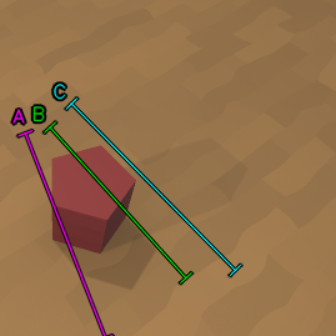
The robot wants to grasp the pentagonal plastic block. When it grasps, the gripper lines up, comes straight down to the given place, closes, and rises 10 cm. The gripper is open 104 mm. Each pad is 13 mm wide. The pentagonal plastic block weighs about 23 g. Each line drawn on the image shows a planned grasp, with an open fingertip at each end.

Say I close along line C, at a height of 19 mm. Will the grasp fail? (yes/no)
yes
